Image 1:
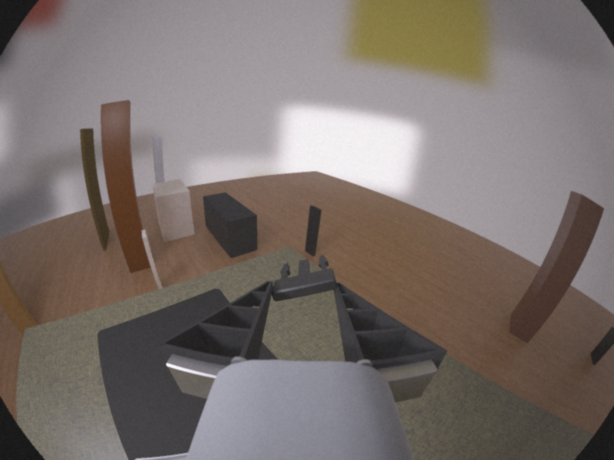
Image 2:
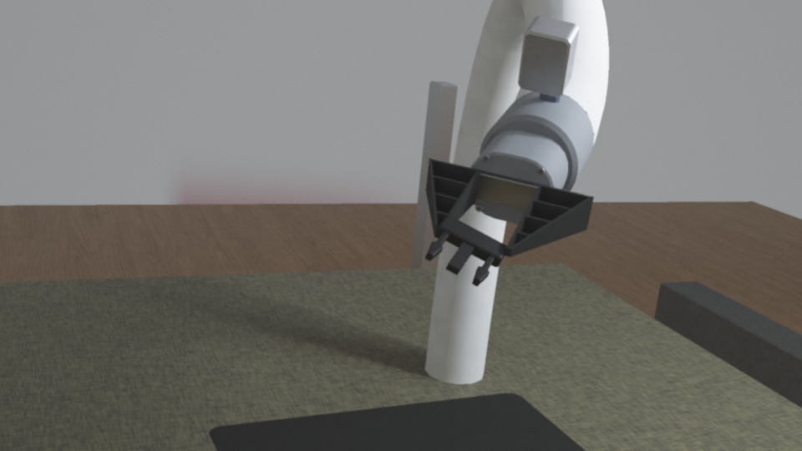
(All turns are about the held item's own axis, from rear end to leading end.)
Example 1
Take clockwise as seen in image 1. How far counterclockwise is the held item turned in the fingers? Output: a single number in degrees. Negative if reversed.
+15
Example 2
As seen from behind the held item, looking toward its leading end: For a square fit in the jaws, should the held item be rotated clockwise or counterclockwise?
Clockwise
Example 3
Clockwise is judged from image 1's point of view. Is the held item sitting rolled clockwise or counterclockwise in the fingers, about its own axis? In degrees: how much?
Counterclockwise, 15°
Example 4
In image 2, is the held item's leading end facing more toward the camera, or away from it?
Toward
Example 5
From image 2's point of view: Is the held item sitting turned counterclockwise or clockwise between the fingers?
Clockwise
